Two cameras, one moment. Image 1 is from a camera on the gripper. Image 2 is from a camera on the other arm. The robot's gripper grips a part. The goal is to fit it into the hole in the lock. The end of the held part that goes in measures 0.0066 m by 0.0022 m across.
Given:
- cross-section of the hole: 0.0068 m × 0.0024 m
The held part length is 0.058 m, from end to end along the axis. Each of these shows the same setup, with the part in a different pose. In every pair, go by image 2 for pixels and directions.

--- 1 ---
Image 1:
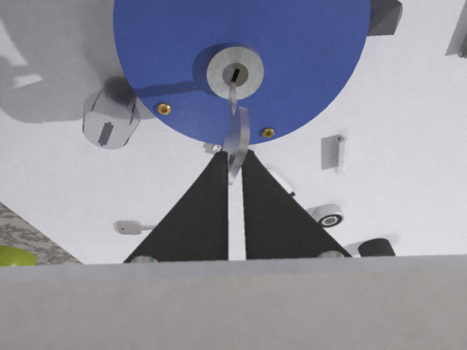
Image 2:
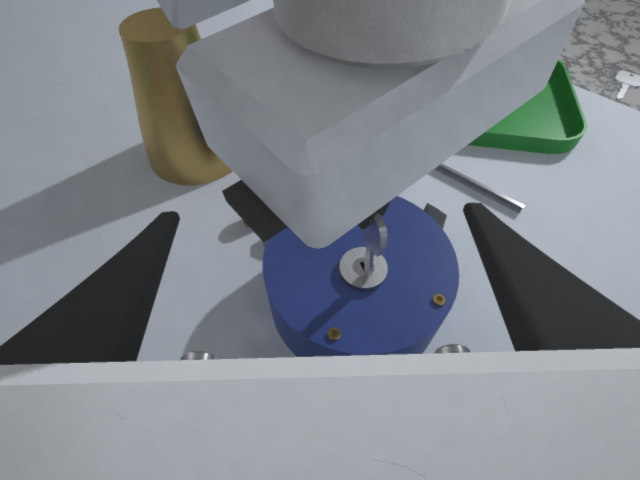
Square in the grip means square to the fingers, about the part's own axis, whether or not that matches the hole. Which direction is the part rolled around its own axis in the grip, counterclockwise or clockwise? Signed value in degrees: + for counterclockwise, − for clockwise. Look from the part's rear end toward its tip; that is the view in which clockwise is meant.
-18.3
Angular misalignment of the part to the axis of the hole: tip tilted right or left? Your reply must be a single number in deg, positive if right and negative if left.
3.3
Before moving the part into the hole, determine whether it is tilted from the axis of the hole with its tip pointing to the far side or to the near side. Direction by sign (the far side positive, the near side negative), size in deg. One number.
2.1
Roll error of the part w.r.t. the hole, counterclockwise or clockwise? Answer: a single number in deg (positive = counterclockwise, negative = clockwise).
2.3
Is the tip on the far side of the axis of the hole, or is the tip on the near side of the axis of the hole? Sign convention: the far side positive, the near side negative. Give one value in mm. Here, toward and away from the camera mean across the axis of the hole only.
-4
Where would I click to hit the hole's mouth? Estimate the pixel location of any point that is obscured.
(363, 266)
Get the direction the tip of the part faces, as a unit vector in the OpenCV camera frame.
[0.07, 0.57, 0.82]

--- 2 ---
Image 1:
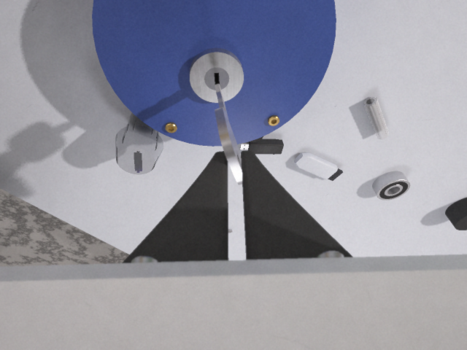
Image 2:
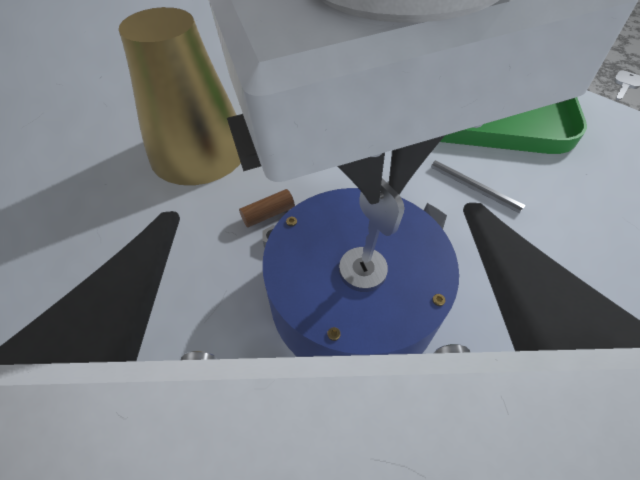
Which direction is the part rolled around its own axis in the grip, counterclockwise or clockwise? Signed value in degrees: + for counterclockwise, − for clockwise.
14.9
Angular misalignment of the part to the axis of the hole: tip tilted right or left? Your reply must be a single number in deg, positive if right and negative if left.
-3.5
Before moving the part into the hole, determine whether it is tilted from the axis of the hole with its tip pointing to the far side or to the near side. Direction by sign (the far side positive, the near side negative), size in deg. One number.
-2.1
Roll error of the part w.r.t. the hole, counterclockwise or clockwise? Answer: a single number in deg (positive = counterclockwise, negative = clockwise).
14.9
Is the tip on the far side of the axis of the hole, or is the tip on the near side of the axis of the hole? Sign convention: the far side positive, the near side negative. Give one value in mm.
0
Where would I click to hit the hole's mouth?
(363, 266)
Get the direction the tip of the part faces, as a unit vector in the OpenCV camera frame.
[-0.07, 0.60, 0.79]

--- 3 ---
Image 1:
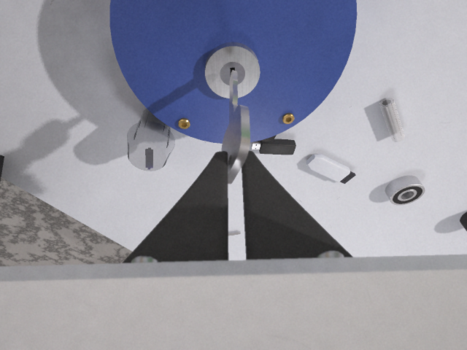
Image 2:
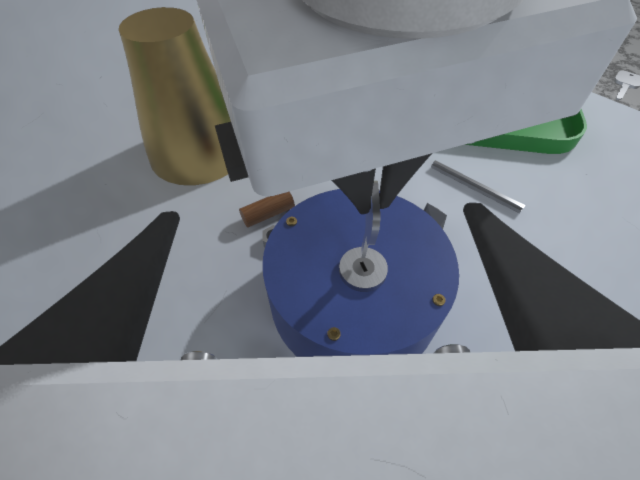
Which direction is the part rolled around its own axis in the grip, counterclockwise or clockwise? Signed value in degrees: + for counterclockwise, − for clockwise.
-19.4
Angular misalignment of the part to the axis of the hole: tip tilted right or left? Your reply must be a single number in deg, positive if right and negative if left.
-1.8
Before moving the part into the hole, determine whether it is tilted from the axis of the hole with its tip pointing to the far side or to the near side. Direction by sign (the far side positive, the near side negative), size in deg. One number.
9.0
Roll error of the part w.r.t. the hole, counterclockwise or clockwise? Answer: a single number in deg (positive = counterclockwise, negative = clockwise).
-19.3
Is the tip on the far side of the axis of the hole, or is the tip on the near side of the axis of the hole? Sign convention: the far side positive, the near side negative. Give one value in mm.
4
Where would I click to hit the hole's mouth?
(363, 266)
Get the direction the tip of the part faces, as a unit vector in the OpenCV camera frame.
[0.00, 0.45, 0.89]

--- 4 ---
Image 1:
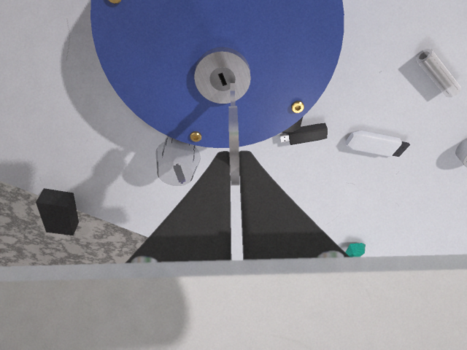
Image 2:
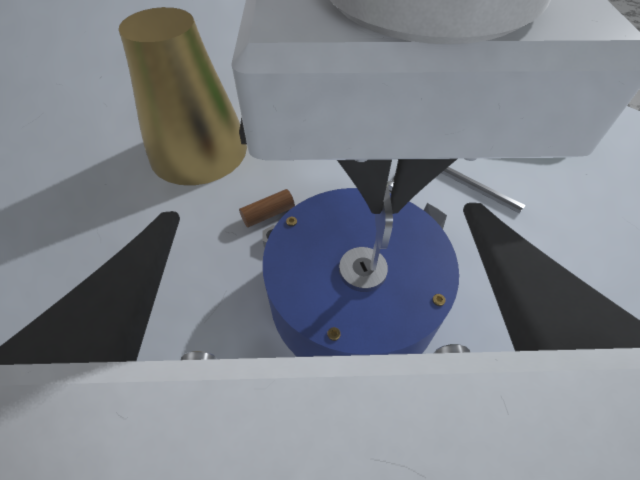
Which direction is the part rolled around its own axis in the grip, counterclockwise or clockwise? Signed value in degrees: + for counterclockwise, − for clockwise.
0.0
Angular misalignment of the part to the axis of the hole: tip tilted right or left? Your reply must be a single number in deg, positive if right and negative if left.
0.0
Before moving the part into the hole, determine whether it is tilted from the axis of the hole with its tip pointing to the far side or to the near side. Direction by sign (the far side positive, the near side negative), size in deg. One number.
0.0
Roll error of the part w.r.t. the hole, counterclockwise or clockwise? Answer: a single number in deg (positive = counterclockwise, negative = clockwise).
-17.9
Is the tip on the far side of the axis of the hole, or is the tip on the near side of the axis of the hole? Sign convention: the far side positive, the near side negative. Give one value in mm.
-1
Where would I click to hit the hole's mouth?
(363, 266)
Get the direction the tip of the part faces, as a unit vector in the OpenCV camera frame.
[0.00, 0.59, 0.81]
